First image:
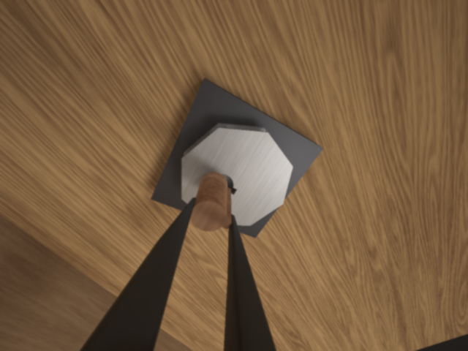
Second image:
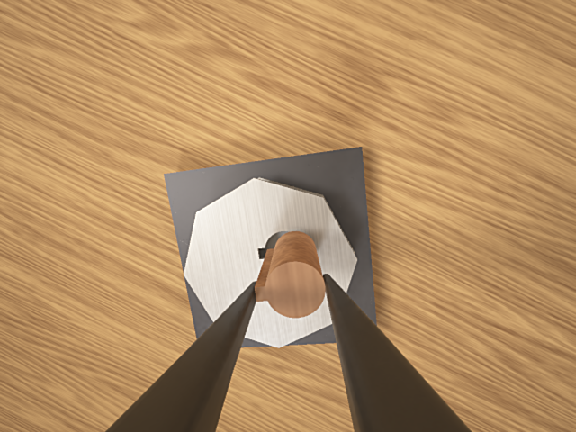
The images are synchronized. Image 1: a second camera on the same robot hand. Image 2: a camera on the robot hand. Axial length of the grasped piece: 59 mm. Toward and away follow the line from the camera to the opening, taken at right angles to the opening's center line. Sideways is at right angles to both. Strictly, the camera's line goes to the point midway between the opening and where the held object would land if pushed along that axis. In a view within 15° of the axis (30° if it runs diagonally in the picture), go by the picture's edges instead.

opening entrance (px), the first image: (220, 185)
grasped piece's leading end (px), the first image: (213, 184)
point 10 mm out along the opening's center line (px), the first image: (220, 190)
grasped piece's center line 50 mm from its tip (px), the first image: (209, 210)
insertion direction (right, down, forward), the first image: [-0.08, -0.45, 0.89]
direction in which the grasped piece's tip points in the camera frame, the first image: [-0.02, -0.39, 0.92]
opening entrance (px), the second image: (285, 251)
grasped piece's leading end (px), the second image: (295, 251)
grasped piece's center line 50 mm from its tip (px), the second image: (295, 282)
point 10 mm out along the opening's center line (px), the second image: (283, 255)
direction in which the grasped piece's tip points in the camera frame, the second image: [0.02, -0.20, 0.98]
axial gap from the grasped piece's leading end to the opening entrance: 3 mm
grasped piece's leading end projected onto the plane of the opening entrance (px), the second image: (295, 250)
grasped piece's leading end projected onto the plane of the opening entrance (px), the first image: (213, 183)
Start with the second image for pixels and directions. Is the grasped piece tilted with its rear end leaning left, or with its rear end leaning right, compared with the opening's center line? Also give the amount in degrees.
right, 5.3°
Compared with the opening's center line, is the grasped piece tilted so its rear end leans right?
yes
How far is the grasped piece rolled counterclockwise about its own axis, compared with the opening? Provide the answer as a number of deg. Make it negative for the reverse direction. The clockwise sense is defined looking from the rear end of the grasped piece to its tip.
-0.3
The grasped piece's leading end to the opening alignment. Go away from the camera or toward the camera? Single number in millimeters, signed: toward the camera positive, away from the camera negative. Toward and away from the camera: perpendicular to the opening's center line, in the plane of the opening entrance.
-4
